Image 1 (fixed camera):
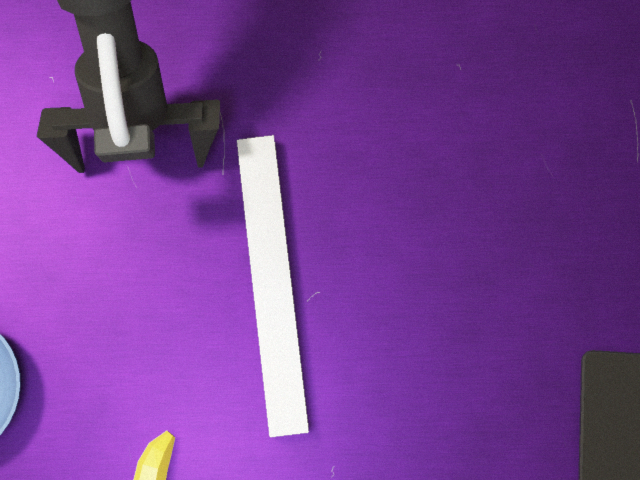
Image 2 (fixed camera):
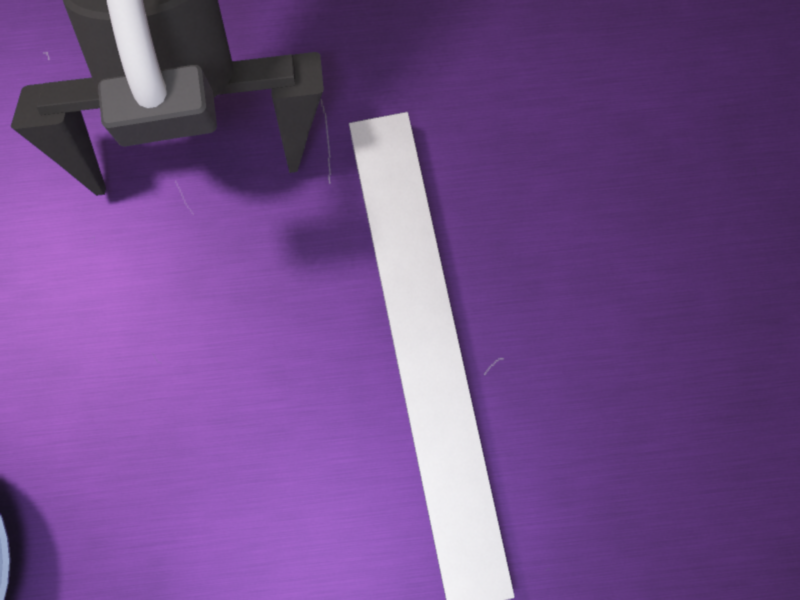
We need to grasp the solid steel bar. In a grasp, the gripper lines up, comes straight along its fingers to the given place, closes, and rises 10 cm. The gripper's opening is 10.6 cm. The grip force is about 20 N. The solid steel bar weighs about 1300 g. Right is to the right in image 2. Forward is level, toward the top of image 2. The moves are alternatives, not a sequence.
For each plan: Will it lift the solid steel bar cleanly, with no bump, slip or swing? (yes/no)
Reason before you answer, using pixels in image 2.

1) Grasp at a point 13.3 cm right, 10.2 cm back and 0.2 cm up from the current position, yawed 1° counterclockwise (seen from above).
Open fingertips: (333, 369) and (523, 343)
Their height above the table: 0.9 cm
Way in: clear.
The fingers overlap it by 1.3 cm from their tips.
Width at the pads: 3.4 cm
Once gripped, the pads press on it head-on.
Weight: about 1300 g
Center of mass: (426, 350)
The pads can hold that.
Answer: yes

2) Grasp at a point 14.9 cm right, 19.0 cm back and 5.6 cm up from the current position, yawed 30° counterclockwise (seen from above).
Open fingertips: (380, 597) and (556, 456)
Their height above the table: 6.3 cm
Way in: clear.
Between the pads: nothing. They close 4.9 cm short of it.
Answer: no
